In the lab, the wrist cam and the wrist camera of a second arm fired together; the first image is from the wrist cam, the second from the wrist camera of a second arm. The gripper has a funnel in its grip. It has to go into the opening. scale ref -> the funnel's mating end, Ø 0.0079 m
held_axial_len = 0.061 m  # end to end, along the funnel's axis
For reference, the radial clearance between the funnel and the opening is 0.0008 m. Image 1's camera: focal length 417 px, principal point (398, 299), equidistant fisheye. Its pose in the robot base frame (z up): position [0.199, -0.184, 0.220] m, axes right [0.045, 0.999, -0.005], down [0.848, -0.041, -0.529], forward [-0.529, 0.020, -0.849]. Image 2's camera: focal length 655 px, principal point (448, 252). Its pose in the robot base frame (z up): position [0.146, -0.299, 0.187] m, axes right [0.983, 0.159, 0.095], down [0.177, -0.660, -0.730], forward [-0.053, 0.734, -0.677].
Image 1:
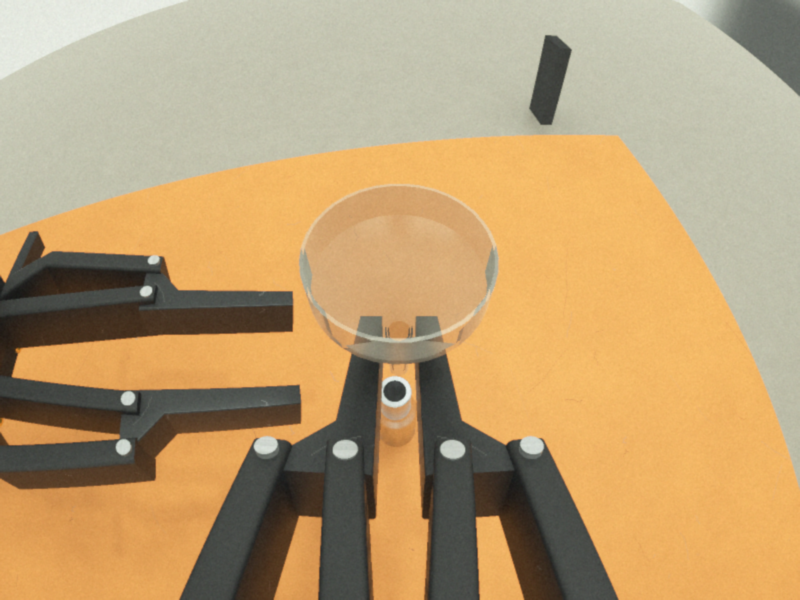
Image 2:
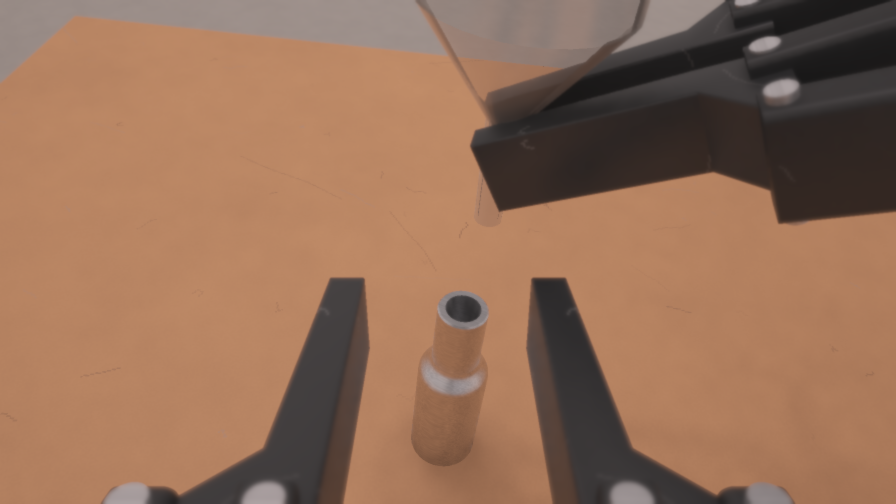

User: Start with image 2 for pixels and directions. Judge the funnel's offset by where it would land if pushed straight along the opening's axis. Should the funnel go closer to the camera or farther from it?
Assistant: Closer
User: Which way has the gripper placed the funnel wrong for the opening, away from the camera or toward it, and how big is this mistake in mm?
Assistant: Away from the camera, 1.7 mm.
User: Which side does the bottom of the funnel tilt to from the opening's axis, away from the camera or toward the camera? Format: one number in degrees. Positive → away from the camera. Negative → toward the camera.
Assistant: 0
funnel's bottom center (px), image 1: (398, 367)
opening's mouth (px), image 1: (394, 391)
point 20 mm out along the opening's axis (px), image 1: (394, 372)
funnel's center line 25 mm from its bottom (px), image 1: (398, 332)
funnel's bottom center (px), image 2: (487, 218)
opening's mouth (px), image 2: (463, 308)
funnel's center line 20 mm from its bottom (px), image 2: (500, 144)
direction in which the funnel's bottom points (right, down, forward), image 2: [-0.10, 0.73, 0.67]
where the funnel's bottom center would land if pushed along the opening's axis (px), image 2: (472, 305)
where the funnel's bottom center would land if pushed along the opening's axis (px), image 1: (399, 395)
